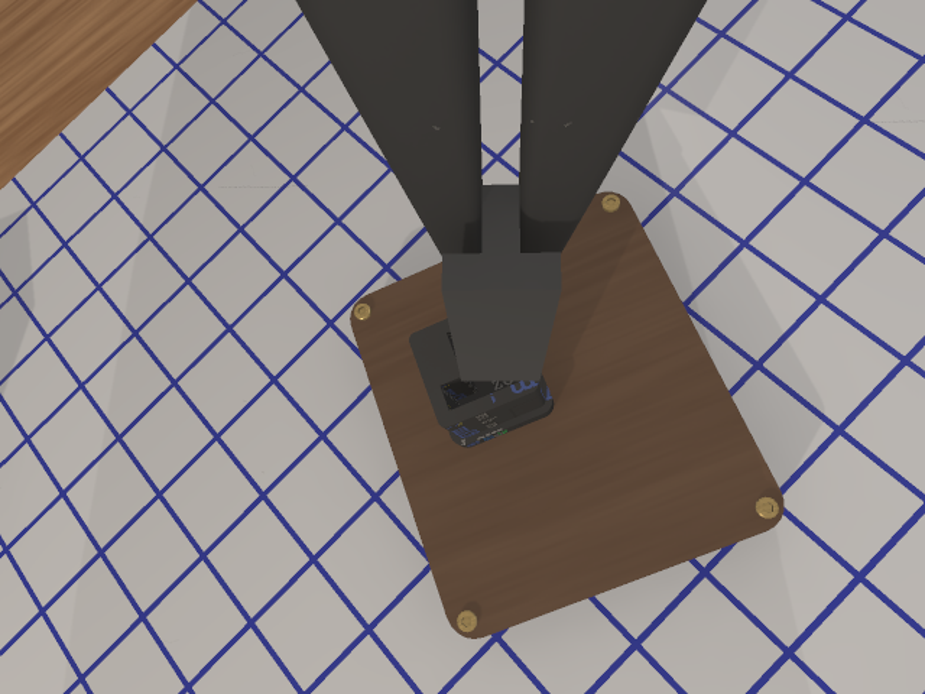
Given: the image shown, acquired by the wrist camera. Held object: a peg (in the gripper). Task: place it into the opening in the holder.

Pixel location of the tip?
[500, 343]

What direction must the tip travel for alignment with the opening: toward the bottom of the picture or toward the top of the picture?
down

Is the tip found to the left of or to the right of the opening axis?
right

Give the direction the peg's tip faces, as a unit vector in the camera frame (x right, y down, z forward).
[0.06, 0.31, 0.95]

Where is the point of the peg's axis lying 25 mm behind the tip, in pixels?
[500, 308]

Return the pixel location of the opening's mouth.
[471, 361]

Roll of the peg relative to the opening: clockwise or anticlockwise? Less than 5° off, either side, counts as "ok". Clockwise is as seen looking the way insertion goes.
clockwise

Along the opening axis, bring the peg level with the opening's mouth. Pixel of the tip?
[503, 349]

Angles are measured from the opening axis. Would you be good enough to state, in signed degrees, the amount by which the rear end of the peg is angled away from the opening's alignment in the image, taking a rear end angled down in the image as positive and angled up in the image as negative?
-2.1°

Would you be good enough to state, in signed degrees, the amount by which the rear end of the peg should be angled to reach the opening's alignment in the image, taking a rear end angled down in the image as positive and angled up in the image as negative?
+2.1°

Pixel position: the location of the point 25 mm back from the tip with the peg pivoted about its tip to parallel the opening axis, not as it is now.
[482, 313]

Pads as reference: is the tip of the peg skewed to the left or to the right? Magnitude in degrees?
0.0°

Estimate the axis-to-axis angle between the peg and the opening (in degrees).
9.1
